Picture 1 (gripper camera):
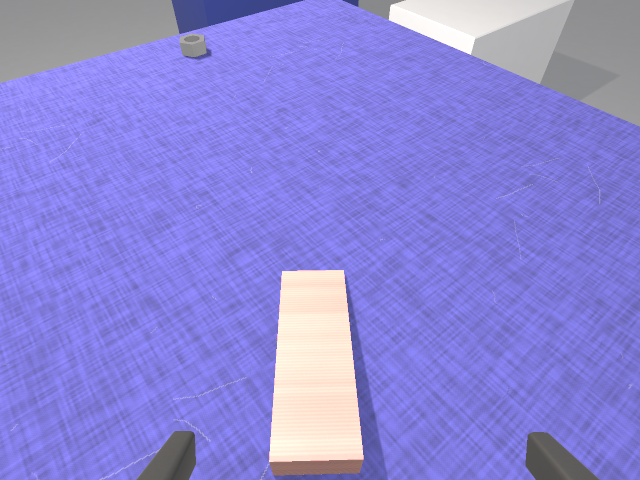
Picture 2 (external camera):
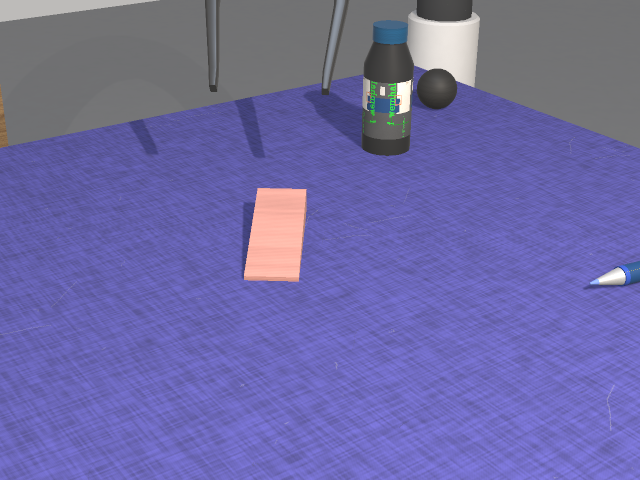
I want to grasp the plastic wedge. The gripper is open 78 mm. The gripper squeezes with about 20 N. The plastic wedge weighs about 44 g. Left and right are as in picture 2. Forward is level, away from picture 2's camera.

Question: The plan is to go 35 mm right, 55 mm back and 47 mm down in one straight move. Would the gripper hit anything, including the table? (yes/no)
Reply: no
